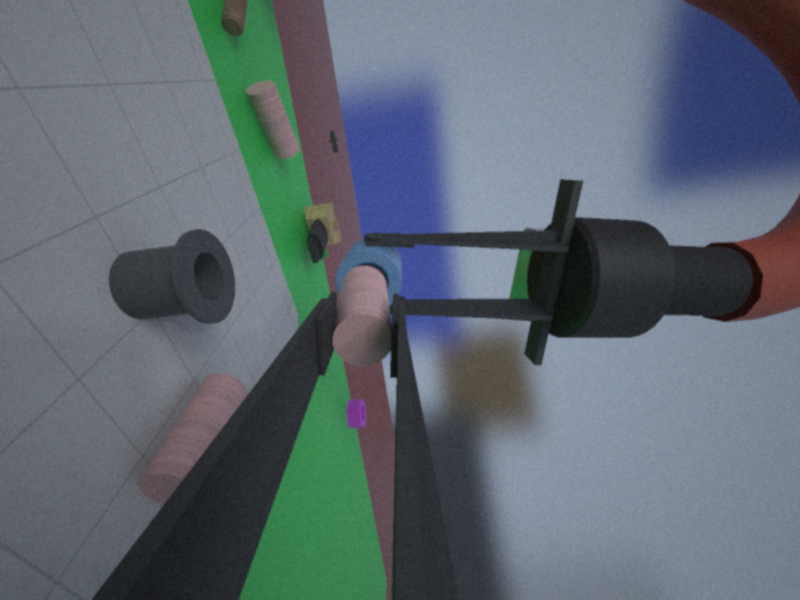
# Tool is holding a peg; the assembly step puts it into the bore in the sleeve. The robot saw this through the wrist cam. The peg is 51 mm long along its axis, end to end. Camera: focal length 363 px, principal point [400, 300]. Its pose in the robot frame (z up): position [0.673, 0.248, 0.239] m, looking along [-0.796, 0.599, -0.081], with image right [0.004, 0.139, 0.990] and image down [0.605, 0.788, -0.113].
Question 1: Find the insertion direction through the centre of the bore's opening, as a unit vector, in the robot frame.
[-0.95, 0.30, -0.04]
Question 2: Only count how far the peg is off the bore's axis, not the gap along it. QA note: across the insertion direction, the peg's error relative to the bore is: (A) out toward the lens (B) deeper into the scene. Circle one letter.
A
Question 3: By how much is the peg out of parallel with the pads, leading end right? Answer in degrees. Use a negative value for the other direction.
-5
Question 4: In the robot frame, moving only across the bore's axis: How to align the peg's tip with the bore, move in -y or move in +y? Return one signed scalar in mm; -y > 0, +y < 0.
-5.3
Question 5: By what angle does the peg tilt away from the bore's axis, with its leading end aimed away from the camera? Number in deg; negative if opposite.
-3
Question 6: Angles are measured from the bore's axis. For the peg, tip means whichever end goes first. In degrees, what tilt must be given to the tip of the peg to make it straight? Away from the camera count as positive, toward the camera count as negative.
+3°
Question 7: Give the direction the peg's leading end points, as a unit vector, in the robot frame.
[-0.97, 0.21, -0.11]
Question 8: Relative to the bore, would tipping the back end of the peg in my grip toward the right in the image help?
No
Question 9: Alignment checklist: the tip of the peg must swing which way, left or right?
right
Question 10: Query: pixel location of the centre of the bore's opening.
[368, 282]
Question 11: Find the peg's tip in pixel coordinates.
[364, 286]
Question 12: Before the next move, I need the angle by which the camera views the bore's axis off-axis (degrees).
18 degrees
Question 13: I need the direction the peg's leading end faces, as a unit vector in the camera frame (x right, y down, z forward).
[-0.08, -0.41, 0.91]
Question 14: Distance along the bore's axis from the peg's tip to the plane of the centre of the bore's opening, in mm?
26.0 mm
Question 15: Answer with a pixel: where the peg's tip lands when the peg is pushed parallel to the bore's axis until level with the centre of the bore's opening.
[368, 272]
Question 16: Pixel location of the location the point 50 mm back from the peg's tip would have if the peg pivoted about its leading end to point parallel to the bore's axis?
[351, 329]
